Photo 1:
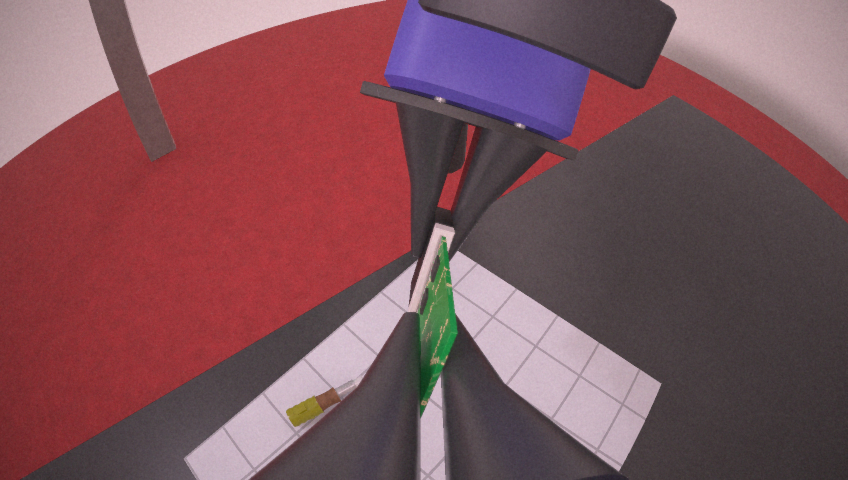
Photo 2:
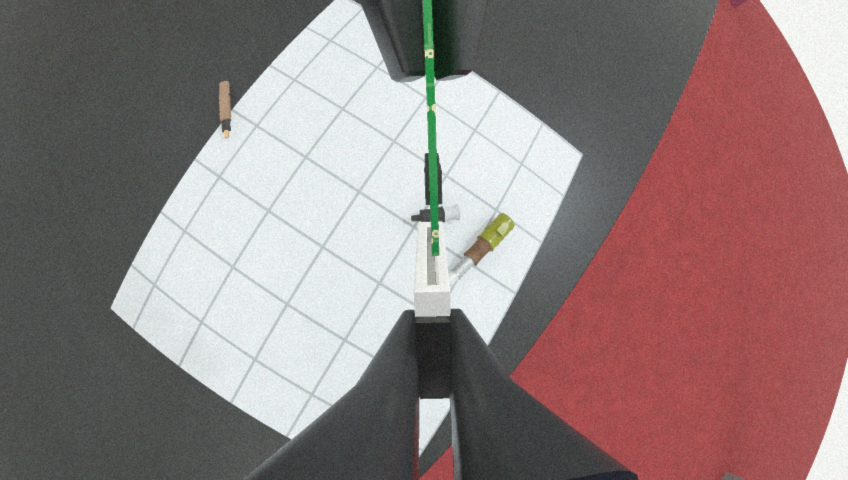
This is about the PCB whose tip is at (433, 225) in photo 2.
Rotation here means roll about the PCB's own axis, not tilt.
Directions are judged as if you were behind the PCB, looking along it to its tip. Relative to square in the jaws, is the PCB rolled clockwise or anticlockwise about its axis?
Clockwise
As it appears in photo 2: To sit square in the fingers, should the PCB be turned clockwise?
No
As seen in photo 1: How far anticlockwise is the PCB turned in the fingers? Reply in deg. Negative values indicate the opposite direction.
-18
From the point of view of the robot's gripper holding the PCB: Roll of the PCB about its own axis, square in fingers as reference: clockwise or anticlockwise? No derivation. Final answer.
Clockwise
